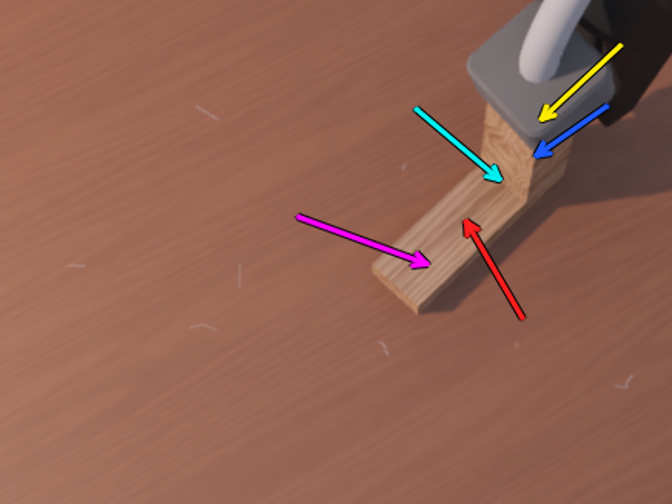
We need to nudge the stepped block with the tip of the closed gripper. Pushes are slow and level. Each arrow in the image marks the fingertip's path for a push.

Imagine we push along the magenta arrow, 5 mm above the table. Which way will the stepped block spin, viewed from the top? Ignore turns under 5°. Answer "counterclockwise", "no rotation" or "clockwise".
counterclockwise
